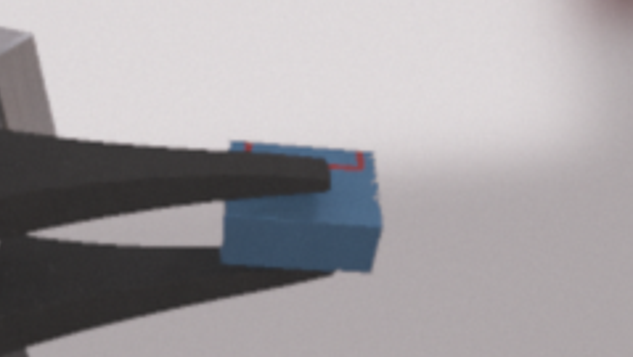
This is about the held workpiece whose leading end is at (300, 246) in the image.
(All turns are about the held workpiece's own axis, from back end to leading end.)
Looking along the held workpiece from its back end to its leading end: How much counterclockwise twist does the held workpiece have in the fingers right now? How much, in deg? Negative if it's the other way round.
11.8
